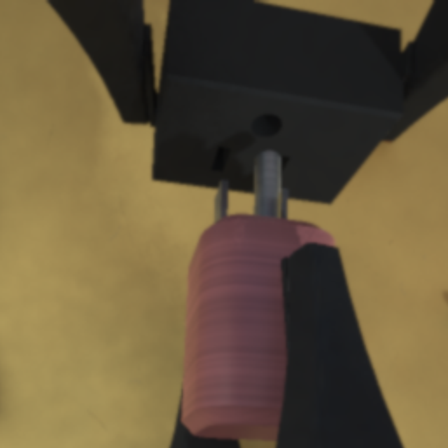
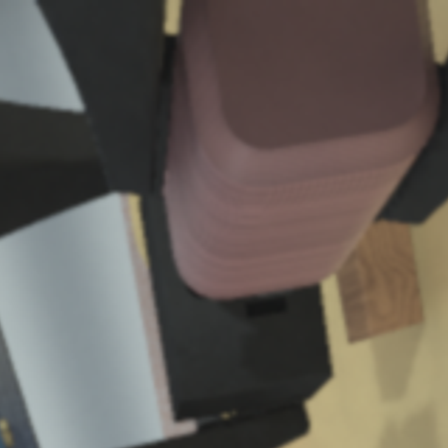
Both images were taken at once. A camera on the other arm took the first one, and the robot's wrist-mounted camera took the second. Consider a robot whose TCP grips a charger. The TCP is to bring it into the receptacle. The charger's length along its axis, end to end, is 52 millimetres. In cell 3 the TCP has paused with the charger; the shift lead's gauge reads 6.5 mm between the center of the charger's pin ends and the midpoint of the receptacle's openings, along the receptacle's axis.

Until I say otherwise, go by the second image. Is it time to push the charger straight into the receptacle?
Yes. It's lined up and straight, so slide it straight in.
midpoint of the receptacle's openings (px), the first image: (257, 147)
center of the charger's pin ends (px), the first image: (258, 176)
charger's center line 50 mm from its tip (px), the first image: (253, 421)
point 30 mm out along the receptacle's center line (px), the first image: (254, 286)
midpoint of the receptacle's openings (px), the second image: (233, 276)
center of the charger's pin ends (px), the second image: (238, 258)
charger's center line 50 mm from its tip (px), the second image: (311, 56)
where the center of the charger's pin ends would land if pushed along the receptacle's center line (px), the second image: (233, 274)
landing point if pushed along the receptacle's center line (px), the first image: (258, 147)
